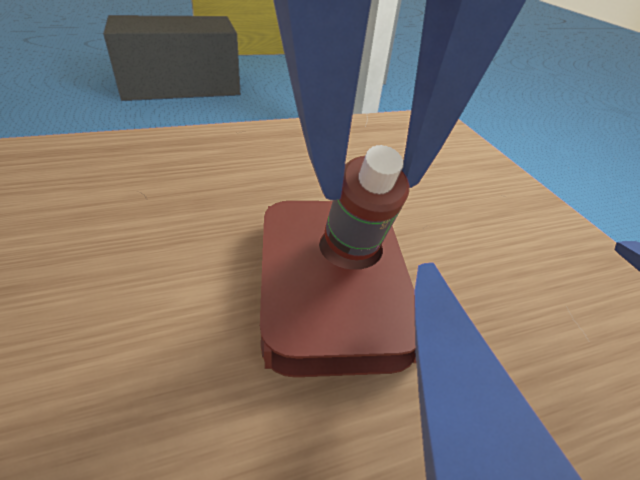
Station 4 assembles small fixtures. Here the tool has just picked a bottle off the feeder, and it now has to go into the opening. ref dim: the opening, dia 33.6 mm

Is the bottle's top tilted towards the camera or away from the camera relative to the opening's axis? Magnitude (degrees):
16 degrees towards
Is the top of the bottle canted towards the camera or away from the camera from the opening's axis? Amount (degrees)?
16 degrees towards
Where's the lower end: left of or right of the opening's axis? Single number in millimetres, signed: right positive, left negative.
-0.1
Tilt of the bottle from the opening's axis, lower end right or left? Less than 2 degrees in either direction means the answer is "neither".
left
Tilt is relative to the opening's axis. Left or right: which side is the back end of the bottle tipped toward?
Right
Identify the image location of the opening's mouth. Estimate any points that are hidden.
(351, 246)
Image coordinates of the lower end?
(352, 236)
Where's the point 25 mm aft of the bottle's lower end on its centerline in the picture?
(364, 208)
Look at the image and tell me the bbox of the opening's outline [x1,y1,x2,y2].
[319, 225, 382, 269]
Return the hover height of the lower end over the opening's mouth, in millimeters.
7.2
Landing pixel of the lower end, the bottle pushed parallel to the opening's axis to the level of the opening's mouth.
(350, 246)
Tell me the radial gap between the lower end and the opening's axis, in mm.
0.3
